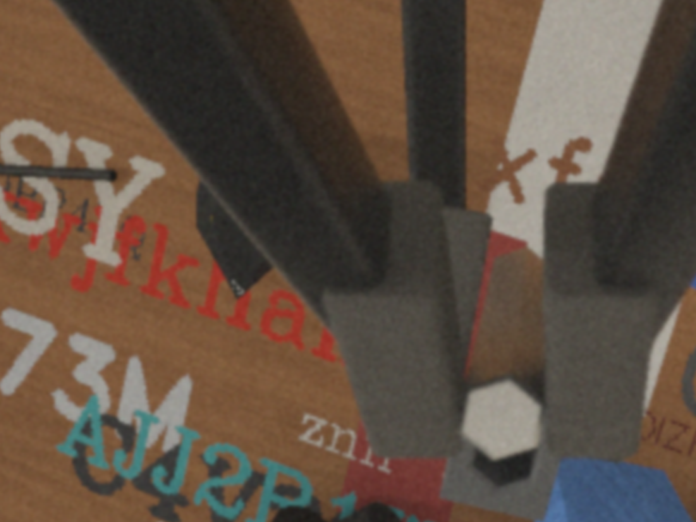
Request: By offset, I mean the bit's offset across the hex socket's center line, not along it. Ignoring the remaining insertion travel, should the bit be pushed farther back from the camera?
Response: Yes.
